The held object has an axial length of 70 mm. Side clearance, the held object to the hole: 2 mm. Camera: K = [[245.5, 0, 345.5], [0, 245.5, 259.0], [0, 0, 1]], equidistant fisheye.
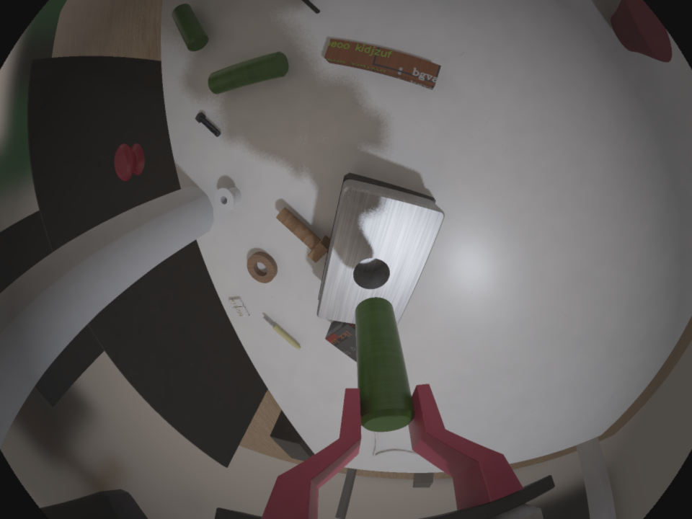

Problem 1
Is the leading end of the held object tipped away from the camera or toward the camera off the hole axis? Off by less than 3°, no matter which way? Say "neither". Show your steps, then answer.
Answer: Leading end at (374, 309)
50 mm back along its center line: (383, 383)
If it were straight, that would be at (383, 383)
The difference has a component of 0.0 px toward the camera
At about 1.11 px/mm, that's 0.0 / 1.11 = 0.0 mm
Its rear end leans asin(0.0 / 50) = 0° that way
Answer: neither
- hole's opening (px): (371, 274)
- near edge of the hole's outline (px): (369, 258)
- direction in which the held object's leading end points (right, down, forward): [0.00, -0.50, 0.87]
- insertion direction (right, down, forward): [0.00, -0.50, 0.87]
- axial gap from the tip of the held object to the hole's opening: 36.7 mm
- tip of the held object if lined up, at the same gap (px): (376, 308)
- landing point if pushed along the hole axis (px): (369, 275)
